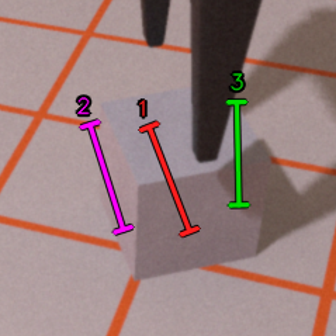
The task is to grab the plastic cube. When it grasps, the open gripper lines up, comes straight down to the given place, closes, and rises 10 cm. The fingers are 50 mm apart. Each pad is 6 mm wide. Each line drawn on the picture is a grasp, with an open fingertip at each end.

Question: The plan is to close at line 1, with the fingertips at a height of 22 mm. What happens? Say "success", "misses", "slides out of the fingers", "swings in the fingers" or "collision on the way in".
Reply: success
